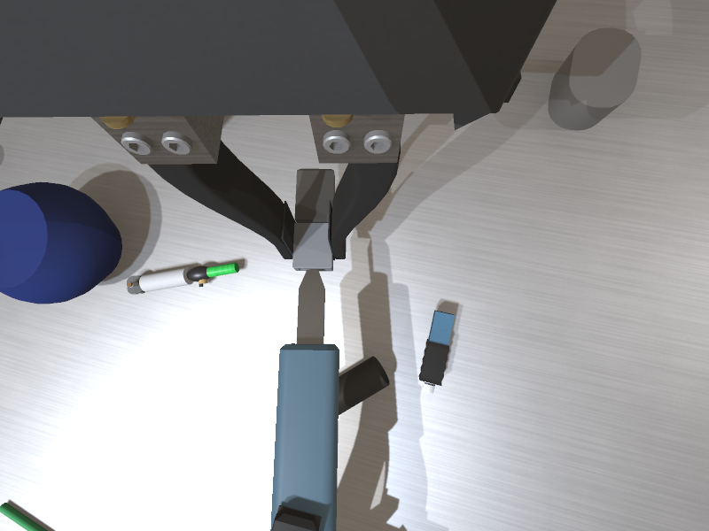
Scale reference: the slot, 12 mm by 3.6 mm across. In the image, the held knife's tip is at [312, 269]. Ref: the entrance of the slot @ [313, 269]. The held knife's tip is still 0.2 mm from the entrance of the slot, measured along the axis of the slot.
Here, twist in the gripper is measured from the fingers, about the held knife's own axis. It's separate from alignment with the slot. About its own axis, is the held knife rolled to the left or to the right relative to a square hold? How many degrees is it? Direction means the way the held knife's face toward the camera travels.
0°
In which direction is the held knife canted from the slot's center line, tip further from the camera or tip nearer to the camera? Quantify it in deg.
0°
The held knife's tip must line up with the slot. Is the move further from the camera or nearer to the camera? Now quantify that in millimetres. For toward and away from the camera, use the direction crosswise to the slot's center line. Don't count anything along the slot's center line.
Hard to tell from this view: probably between 2.0 mm nearer and 8.0 mm further. I'd look again from closer, or from another side.
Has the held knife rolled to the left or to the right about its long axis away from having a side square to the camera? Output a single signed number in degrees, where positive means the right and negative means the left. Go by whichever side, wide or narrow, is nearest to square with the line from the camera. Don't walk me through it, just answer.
-8
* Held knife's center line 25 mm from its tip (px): [310, 330]
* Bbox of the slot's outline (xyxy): [298, 268, 327, 270]
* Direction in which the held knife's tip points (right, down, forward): [0.01, -0.98, 0.19]
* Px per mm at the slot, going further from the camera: 0.4
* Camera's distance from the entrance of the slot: 14.5 cm
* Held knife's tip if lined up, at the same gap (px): [313, 270]
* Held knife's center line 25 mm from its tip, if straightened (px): [310, 330]
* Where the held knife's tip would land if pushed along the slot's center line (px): [312, 269]
